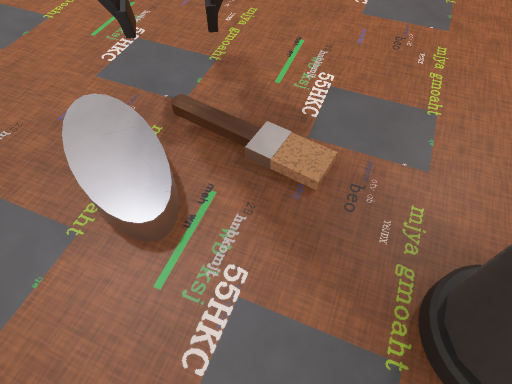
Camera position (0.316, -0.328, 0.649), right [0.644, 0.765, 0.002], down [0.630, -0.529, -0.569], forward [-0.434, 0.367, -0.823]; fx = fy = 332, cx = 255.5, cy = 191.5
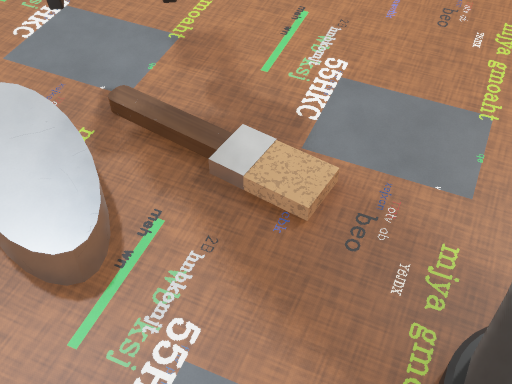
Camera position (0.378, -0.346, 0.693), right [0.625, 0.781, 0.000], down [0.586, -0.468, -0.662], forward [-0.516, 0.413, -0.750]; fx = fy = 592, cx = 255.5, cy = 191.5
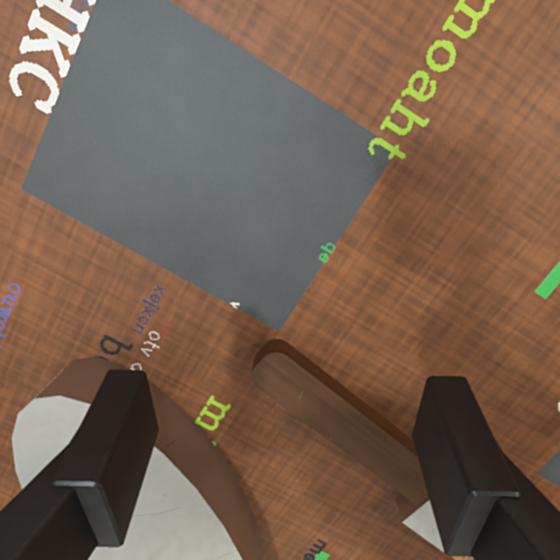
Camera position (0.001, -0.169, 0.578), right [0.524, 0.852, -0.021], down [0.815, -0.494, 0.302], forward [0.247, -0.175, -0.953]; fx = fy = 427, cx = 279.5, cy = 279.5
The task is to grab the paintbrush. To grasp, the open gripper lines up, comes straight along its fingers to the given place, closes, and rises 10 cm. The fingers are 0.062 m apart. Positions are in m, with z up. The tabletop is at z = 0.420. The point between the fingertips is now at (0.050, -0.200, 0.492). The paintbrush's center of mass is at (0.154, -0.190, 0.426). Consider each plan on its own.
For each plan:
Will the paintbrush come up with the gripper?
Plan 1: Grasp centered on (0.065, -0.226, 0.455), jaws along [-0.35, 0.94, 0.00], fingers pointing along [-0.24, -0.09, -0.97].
No.
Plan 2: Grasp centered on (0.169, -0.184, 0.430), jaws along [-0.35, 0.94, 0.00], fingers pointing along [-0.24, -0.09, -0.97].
Yes.
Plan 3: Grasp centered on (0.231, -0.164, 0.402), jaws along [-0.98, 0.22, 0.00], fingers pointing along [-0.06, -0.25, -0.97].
No.
